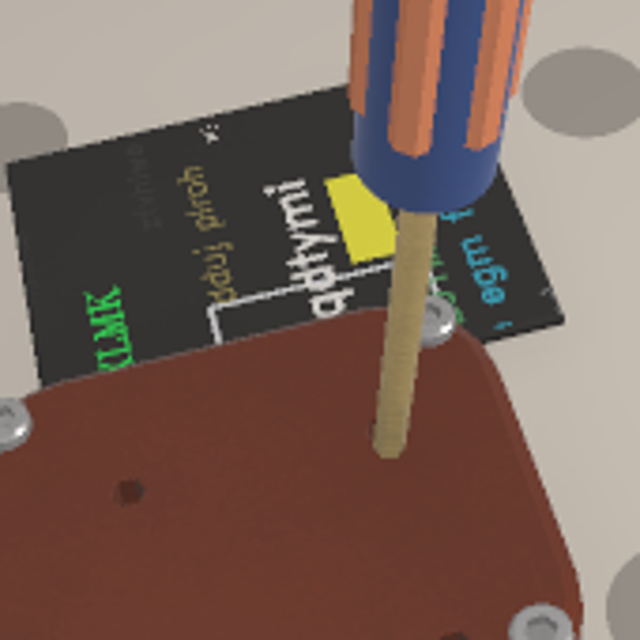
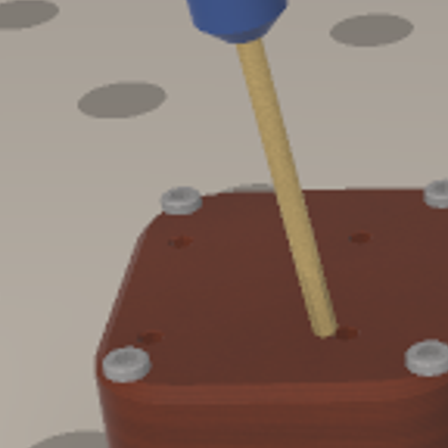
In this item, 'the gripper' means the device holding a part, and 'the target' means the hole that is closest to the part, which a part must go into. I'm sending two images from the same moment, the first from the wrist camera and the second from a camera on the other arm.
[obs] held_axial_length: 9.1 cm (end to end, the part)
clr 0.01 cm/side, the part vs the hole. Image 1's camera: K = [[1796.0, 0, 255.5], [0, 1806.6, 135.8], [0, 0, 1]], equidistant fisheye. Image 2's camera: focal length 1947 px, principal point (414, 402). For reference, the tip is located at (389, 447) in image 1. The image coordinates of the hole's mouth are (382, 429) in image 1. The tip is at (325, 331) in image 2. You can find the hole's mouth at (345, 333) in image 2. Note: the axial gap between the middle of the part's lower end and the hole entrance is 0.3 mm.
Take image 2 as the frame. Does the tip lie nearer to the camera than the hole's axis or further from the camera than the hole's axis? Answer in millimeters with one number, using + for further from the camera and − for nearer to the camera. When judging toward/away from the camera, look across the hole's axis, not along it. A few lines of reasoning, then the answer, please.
Image 2: tip at (325, 331), hole at (345, 333)
Image 1: tip at (389, 447), hole at (382, 429)
Let g be the gap along the axis, d the offset away from image 2's camera, and s the offset to the right in image 2
s ≈ -2.4 mm
In image 2 it looks 0.4 mm out along the axis: 0.86 g + 0.51 d = 0.4
In image 1 it looks 0.5 mm across the axis (right is positive): -0.95 d - 0.31 s = 0.5
Solving: g = 0.3 mm, d = 0.3 mm
Final answer: 0.3

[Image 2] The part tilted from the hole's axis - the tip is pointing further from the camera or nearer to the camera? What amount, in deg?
Further, 4°

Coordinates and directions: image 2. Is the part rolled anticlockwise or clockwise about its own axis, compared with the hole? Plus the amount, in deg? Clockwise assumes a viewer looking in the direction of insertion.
Can't tell exactly from this view: somewhere between 18° clockwise and 12° anticlockwise. A closer look or another angle would help.

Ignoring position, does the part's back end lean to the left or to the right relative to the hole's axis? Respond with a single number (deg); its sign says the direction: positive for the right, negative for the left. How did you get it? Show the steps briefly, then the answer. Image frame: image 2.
Tip at (325, 331)
30 mm back along its center line: (270, 123)
If it were straight, that would be at (304, 110)
The difference has a component of 34.9 px to the left
At about 8.64 px/mm, that's 34.9 / 8.64 = 4.0 mm
Its back end leans asin(4.0 / 30) = 8° that way, so its tip points to the right
Final answer: -8

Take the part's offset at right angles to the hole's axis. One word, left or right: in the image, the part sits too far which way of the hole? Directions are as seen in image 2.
left

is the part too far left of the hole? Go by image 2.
yes
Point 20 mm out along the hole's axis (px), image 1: (368, 296)
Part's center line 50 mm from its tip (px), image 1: (430, 108)
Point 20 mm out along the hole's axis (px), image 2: (332, 189)
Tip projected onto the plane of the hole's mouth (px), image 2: (326, 333)
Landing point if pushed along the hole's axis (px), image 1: (389, 449)
